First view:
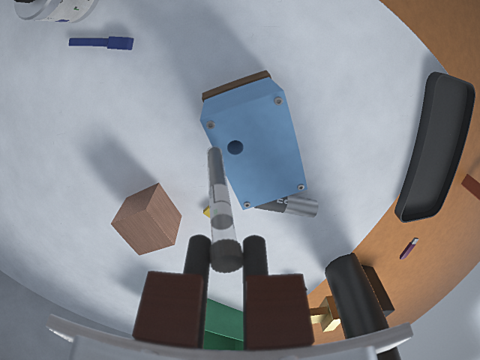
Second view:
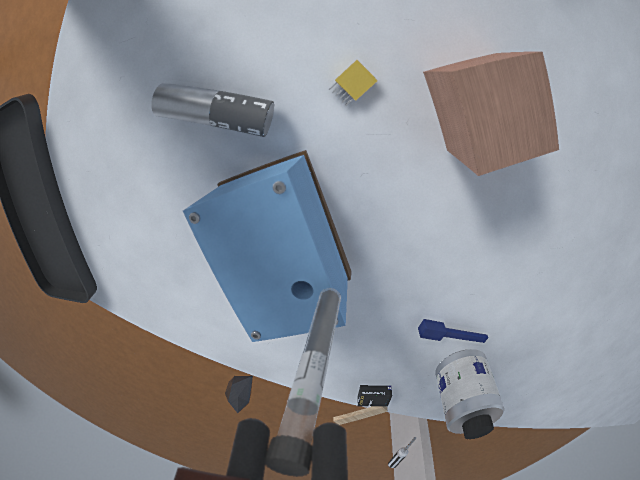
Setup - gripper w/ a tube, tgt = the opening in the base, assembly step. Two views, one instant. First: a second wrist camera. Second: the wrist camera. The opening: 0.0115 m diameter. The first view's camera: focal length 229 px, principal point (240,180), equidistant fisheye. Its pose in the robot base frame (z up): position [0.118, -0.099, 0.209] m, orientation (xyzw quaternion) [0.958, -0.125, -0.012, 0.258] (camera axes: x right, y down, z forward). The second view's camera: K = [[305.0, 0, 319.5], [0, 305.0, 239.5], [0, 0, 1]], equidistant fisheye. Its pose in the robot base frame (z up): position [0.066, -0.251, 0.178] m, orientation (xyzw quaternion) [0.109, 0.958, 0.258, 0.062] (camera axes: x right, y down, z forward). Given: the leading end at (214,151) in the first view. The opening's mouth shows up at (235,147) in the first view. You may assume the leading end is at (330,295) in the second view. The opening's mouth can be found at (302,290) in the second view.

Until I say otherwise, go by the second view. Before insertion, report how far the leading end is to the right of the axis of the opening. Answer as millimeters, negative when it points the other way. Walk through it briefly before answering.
Leading end at (330,295), opening at (302,290)
Gap along the axis ≈ 3.9 mm
Pushed straight in, it lands at (331,291)
Its miss has a component of 28.6 px to the right
Scale that way ≈ 1.98 px/mm
Offset = 28.6 / 1.98 = 14.4 mm
So: +14.4

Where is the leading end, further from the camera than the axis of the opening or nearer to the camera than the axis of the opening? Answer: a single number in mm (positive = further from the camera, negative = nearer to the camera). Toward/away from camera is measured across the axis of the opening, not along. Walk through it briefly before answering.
The second view: leading end at (330,295), opening at (302,290)
The first view: leading end at (214,151), opening at (235,147)
Let g be the gap along the axis, d the offset away from the second view's camera, and s the offset to the right in the second view
s ≈ 14.4 mm
In the second view it looks -0.9 mm out along the axis: 0.57 g + 0.82 d - 0.07 s = -0.9
In the first view it looks 0.8 mm out along the axis: 0.47 g - 0.85 d - 0.23 s = 0.8
Solving: g = 4.0 mm, d = -2.6 mm
So: -2.6

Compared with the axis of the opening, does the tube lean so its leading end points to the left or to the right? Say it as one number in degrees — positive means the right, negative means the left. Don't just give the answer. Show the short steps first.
Leading end at (330,295)
50 mm back along its center line: (311,372)
If it were straight, that would be at (320,373)
The difference has a component of 8.9 px to the left
At about 2.76 px/mm, that's 8.9 / 2.76 = 3.2 mm
Its tail end leans asin(3.2 / 50) = 4° that way, so its leading end points to the right
So: +4
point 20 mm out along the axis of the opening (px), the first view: (237,162)
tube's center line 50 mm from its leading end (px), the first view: (219,199)
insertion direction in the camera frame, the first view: [-0.08, -0.58, 0.81]
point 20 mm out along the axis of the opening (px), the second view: (295,314)
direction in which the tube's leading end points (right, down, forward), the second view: [0.16, -0.41, 0.90]
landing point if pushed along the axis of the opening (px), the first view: (214,149)
